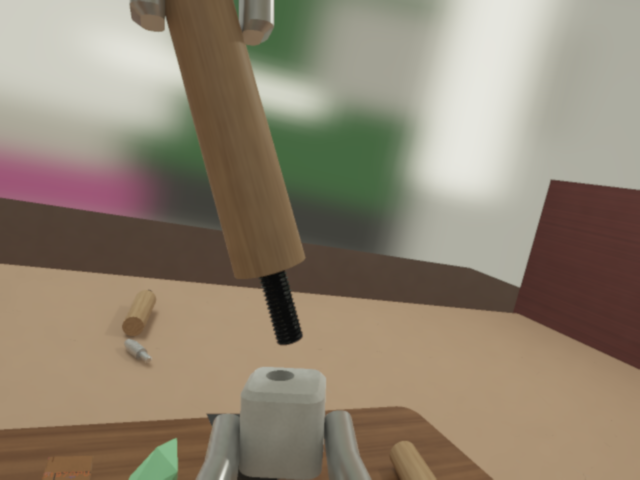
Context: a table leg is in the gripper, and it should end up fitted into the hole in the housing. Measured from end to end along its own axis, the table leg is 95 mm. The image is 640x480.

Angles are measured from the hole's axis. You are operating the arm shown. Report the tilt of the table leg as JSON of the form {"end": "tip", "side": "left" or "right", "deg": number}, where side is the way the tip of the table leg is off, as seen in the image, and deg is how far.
{"end": "tip", "side": "right", "deg": 16}
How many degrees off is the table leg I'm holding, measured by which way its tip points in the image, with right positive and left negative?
16°
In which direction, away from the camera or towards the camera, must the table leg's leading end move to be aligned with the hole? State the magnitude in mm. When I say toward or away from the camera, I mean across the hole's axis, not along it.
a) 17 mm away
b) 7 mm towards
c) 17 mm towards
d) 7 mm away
d
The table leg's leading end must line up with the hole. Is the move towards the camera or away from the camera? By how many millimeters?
Away, 7 mm
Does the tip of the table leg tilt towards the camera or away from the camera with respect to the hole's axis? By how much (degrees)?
Away, 4 degrees
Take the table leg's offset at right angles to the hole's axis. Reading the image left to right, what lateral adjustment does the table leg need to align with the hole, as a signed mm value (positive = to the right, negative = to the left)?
-3 mm
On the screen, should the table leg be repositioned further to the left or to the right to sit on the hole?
It should be repositioned further to the left.
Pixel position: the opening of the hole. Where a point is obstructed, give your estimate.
[280, 375]
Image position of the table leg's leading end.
[290, 339]
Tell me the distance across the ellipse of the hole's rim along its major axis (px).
29 px
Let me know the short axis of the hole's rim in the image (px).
11 px
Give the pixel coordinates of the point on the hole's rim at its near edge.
[279, 381]
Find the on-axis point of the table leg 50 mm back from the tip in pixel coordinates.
[243, 167]
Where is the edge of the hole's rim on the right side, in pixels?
[294, 375]
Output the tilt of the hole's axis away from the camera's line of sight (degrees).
68 degrees
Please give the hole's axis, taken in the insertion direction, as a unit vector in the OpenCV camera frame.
[-0.03, 1.00, 0.07]
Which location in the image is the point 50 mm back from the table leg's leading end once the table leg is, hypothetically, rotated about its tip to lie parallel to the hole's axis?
[295, 162]
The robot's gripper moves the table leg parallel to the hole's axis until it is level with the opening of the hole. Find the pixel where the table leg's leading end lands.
[288, 384]
